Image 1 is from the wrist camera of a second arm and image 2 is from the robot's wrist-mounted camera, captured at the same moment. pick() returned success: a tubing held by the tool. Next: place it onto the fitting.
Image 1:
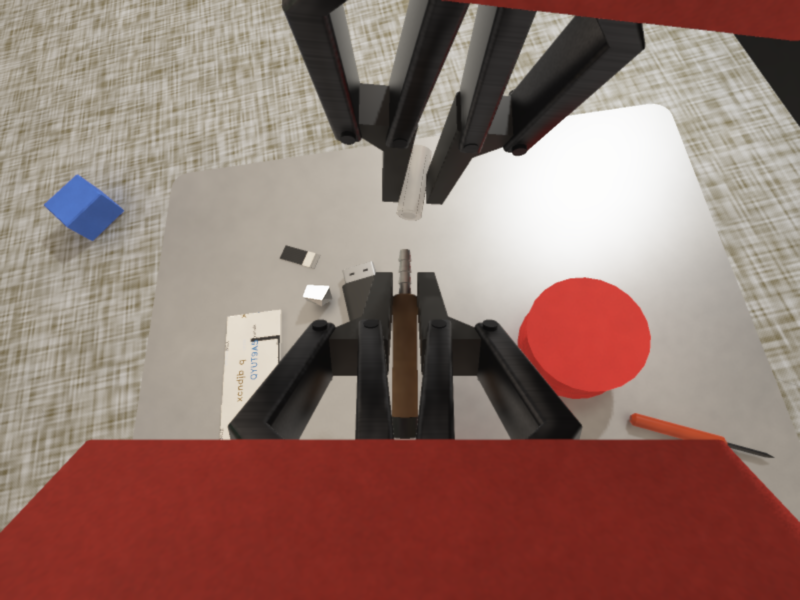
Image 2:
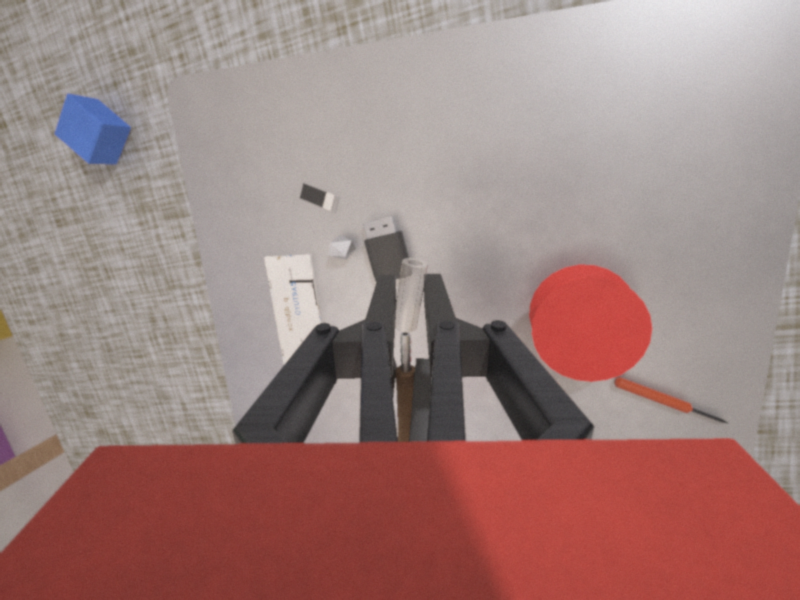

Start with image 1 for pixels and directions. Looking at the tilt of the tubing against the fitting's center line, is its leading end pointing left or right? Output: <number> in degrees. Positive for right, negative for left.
-9
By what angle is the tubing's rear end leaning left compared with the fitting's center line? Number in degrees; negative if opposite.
-9
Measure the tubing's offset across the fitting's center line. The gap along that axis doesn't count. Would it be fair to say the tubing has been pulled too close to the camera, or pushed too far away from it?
pulled
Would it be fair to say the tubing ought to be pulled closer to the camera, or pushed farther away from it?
pushed
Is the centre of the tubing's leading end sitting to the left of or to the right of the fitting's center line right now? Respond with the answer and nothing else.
right
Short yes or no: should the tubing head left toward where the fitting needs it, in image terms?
Yes
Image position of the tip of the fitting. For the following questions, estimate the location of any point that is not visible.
(404, 250)
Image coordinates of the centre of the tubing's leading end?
(408, 215)
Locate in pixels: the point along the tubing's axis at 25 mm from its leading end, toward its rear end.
(418, 158)
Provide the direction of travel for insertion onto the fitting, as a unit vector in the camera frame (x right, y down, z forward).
[0.00, 0.98, -0.19]
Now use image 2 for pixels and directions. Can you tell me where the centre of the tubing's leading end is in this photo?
(404, 326)
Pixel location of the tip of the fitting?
(405, 334)
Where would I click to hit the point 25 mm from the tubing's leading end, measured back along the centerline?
(413, 270)
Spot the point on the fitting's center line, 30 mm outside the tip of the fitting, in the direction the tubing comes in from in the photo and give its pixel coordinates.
(403, 271)
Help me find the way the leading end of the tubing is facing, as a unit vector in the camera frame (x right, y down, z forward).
[-0.14, 0.90, 0.42]
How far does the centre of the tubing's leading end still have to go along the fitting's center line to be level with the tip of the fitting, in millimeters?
11 mm
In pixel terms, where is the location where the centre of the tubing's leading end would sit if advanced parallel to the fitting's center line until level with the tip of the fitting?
(405, 348)
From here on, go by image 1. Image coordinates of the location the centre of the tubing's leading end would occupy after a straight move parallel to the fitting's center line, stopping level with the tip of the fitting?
(408, 241)
